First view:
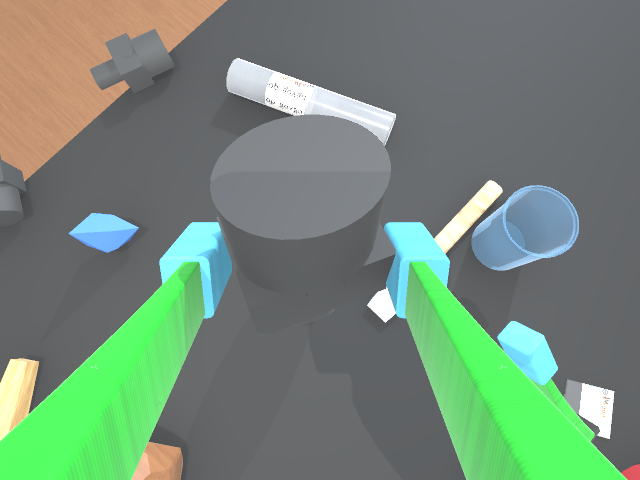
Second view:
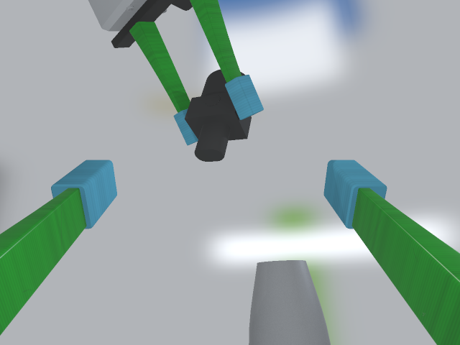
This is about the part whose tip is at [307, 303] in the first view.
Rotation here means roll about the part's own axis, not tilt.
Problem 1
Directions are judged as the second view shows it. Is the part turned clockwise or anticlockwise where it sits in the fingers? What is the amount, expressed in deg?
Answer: Clockwise, 22.2°
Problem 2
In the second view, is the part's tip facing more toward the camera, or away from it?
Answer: Toward
